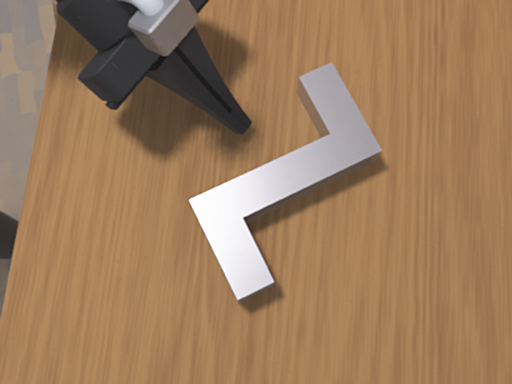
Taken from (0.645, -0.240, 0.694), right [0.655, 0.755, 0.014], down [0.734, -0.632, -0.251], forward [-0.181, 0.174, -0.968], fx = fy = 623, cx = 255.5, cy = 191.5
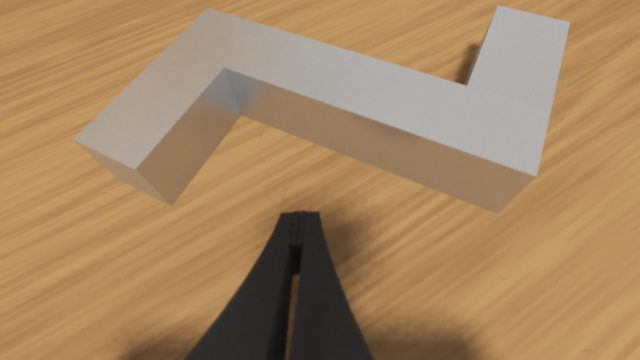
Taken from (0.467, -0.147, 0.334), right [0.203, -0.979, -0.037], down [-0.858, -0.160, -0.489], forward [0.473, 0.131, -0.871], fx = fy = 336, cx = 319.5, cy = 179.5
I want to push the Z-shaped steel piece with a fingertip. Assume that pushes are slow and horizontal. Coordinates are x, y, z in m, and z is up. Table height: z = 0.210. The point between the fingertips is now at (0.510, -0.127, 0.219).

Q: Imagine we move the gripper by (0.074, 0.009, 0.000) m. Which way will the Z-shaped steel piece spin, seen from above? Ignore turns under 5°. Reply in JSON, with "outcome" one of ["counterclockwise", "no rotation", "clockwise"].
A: {"outcome": "clockwise"}
